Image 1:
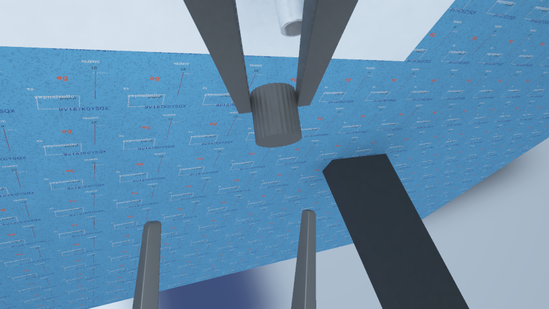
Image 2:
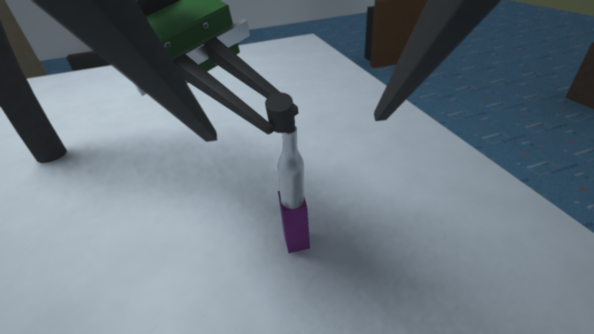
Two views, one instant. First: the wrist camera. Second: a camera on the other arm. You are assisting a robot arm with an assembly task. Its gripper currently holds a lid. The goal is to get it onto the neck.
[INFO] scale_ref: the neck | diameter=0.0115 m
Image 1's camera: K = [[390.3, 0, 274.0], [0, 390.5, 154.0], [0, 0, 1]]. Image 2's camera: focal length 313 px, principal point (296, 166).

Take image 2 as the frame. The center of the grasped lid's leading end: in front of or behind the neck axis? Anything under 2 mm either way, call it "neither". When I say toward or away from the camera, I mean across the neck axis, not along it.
in front

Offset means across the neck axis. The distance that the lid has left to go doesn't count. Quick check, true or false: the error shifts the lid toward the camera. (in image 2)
True

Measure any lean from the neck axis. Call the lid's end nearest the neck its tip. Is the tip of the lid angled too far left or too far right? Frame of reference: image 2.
Too far right

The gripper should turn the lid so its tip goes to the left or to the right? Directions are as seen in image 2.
So the tip goes to the left.

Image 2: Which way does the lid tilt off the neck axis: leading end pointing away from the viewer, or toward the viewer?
away

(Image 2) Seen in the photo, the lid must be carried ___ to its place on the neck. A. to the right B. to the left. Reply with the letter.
A

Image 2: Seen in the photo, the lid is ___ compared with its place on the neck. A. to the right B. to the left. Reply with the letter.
B
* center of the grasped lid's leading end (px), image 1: (272, 92)
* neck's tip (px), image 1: (295, 28)
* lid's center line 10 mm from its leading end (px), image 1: (275, 117)
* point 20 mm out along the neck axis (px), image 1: (307, 77)
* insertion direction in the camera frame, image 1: [-0.20, -0.95, 0.24]
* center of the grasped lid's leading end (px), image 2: (282, 123)
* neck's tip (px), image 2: (289, 128)
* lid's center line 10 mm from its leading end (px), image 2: (280, 112)
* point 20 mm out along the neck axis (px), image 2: (288, 108)
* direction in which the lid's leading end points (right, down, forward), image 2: [0.07, 0.58, 0.81]
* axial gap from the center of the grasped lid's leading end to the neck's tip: 20 mm
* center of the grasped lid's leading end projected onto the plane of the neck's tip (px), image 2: (283, 143)
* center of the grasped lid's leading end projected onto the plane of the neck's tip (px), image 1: (262, 46)

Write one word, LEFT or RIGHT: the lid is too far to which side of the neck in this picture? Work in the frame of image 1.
LEFT

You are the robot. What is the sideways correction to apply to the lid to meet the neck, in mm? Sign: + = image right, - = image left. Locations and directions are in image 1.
+14 mm
